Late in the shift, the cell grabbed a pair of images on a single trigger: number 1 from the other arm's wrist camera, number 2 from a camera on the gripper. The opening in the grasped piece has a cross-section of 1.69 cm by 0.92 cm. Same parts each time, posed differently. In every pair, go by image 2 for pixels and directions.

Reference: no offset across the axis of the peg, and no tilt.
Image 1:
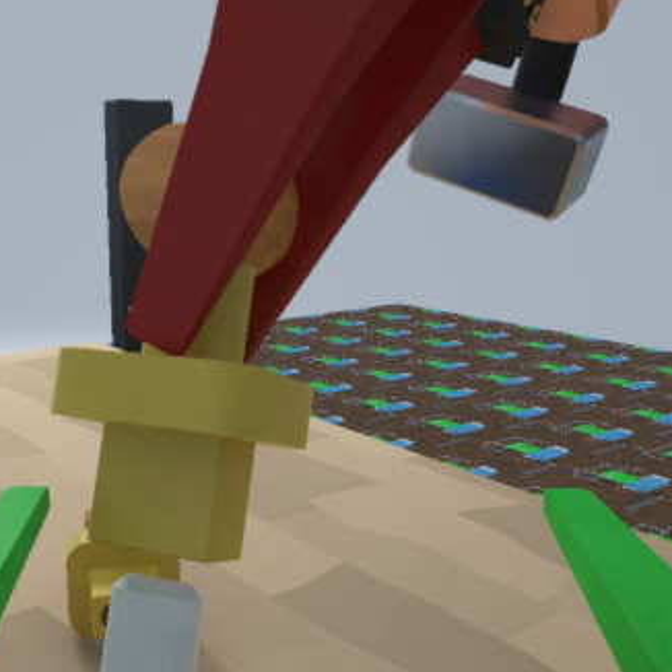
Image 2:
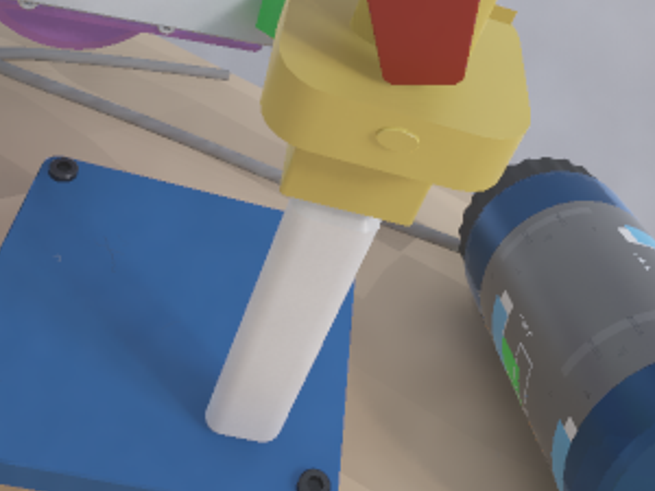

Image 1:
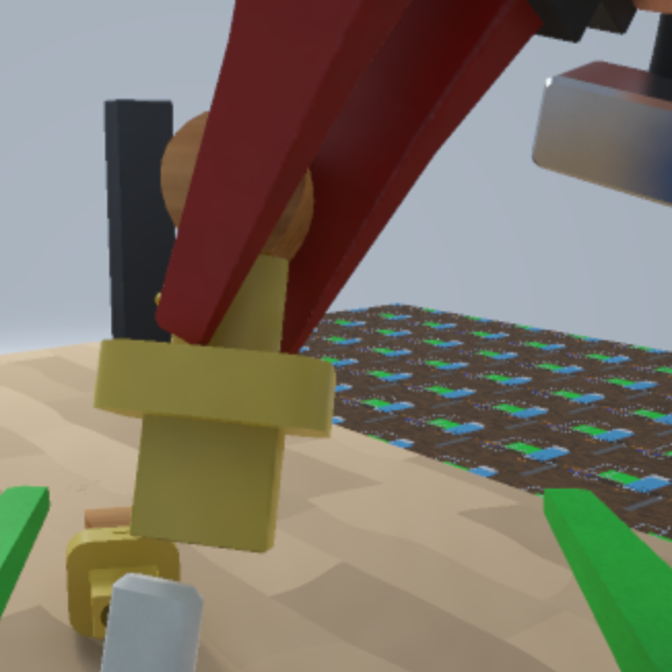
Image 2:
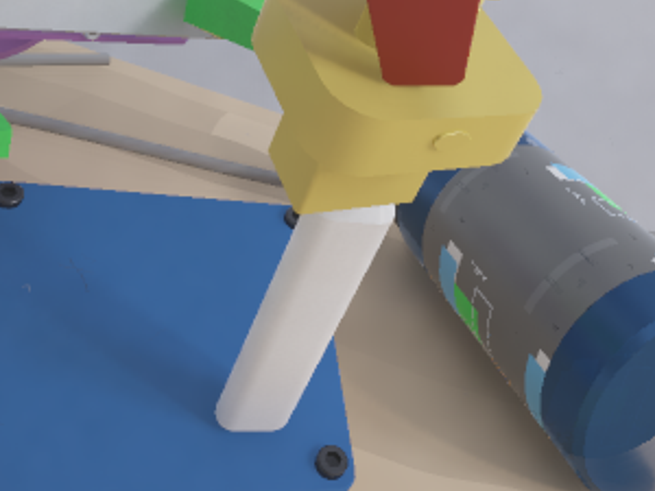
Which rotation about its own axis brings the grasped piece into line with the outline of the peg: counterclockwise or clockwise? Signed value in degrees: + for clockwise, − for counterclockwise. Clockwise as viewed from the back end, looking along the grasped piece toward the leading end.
14.5

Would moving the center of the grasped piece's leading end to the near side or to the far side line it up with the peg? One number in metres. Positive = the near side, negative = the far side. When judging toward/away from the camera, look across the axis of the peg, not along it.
-0.0046

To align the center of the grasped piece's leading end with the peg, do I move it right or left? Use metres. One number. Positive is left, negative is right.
-0.0038

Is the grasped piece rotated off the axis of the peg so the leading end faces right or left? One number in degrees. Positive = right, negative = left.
-1.1
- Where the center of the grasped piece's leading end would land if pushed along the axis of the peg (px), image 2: (327, 204)

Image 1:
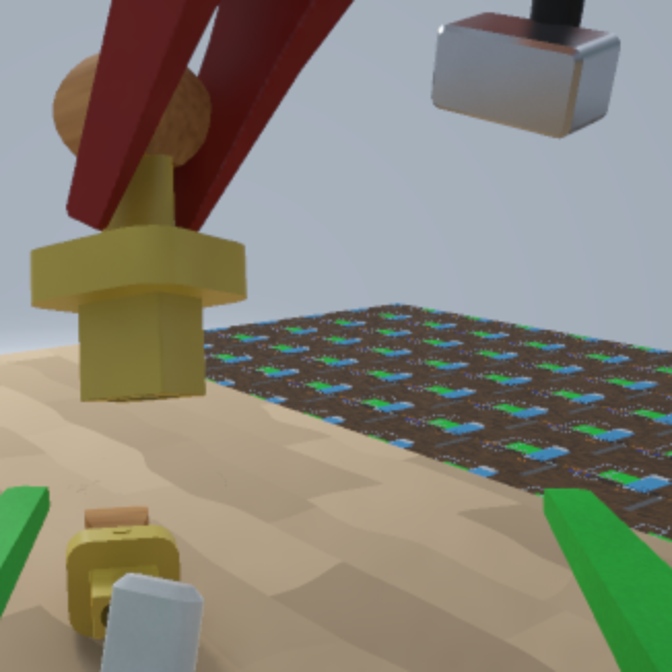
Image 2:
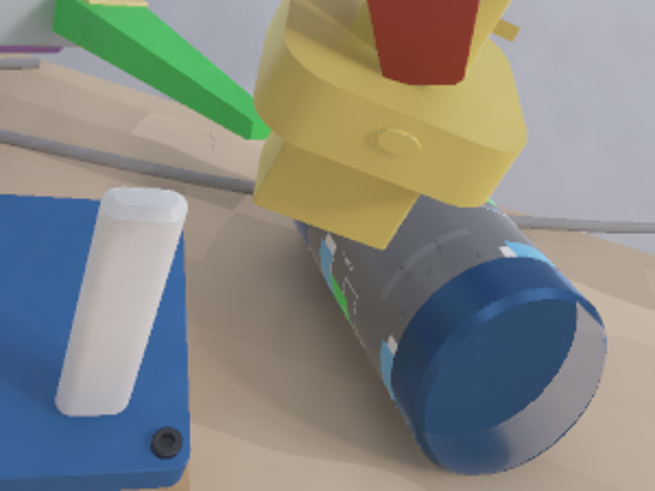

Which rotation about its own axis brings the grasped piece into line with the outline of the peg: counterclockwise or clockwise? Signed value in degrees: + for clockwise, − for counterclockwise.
-13.8

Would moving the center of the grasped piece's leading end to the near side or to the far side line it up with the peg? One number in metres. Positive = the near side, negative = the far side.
-0.0172

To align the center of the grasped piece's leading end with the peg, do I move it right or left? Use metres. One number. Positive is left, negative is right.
0.0276

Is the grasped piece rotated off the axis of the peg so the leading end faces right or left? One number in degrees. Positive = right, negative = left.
-7.2
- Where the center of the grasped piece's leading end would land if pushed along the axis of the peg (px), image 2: (272, 314)

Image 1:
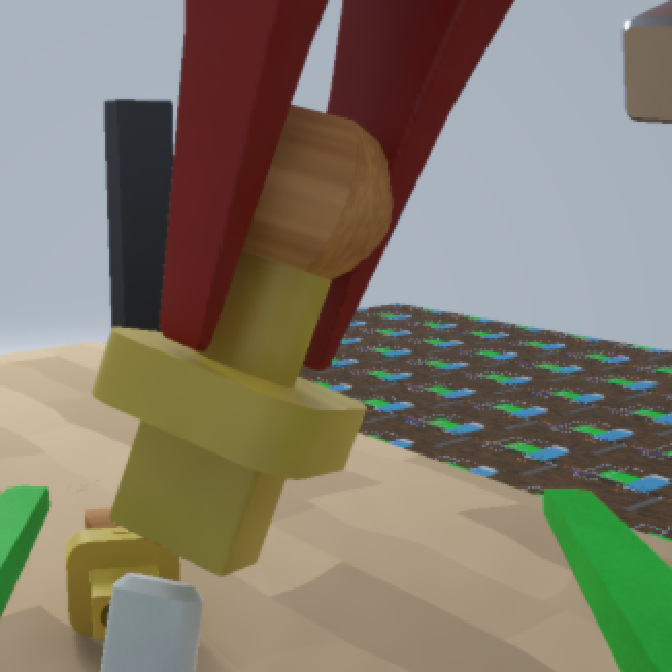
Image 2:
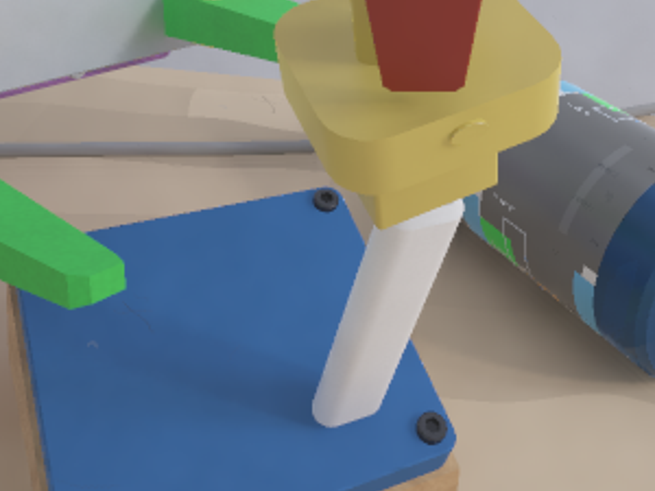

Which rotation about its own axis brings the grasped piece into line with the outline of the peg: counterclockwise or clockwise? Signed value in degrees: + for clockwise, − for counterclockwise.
-0.2

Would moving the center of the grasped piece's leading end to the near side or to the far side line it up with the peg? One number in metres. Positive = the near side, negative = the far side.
-0.0022

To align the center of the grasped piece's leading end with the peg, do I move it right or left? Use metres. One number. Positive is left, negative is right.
-0.0019

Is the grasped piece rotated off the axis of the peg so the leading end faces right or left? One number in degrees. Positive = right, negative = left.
16.0
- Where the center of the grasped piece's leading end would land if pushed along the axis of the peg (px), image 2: (412, 204)

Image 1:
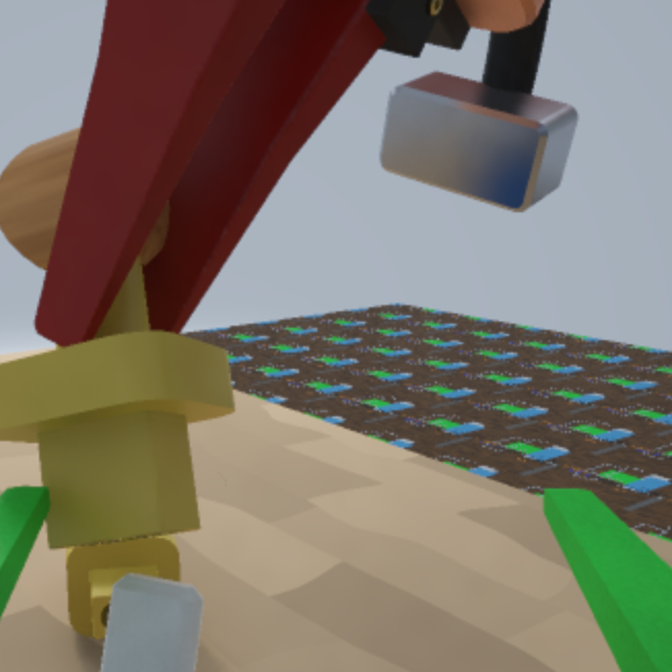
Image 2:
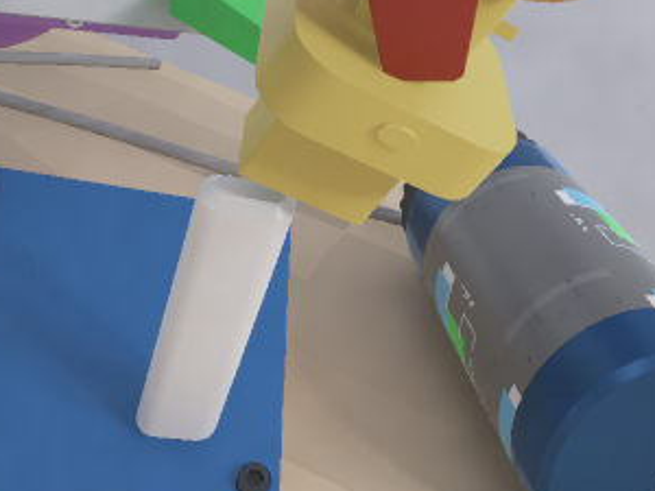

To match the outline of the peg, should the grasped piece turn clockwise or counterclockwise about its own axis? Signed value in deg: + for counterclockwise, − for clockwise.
1.9

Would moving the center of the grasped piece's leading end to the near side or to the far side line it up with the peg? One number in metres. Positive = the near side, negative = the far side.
0.0020

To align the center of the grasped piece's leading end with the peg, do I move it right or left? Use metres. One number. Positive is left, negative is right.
0.0066

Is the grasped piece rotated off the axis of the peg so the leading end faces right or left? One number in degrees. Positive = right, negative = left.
-15.8
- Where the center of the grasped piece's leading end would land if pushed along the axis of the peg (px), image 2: (293, 193)
